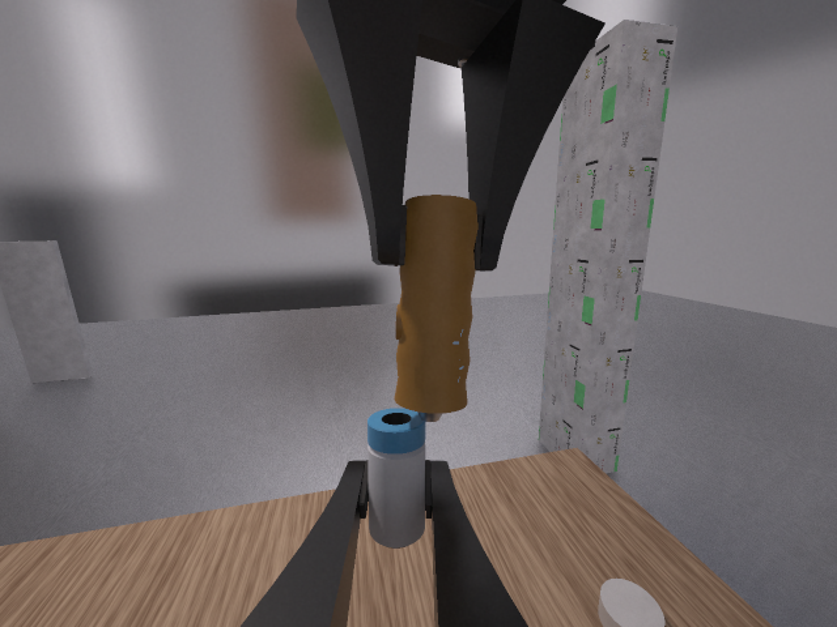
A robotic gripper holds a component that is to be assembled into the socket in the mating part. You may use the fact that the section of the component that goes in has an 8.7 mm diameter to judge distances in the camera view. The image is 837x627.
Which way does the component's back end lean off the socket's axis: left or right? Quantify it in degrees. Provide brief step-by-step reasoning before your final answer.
Leading end at (429, 418)
50 mm back along its center line: (437, 261)
If it were straight, that would be at (430, 261)
The difference has a component of 7.4 px right
At about 3.25 px/mm, that's 7.4 / 3.25 = 2.3 mm
Its back end leans asin(2.3 / 50) = 3° that way, so its leading end points left
=> right, 3°

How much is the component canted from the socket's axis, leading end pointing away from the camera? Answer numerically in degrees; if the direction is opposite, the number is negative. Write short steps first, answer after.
If it were straight, the component would be seen about 67° from end-on
It's seen about 68° from end-on
Its back end leans 68 - 67 = 1° farther from the camera, so its leading end points closer to the camera
=> -1

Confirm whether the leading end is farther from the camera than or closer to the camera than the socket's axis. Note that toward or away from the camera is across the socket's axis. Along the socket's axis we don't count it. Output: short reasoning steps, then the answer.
Leading end at (429, 418), socket at (396, 418)
Gap along the axis ≈ 1.3 mm
Pushed straight in, it lands at (429, 422)
Its miss has a component of 3.9 px closer to the camera
Scale that way ≈ 1.27 px/mm
Offset = 3.9 / 1.27 = 3.1 mm
=> closer

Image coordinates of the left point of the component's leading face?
(420, 418)

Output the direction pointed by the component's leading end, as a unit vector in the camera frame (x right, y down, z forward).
[-0.05, 1.00, 0.09]

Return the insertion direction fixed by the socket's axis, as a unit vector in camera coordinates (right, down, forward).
[0.00, 0.99, 0.10]

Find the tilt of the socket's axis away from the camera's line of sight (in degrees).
67°

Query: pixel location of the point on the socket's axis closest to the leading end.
(396, 414)
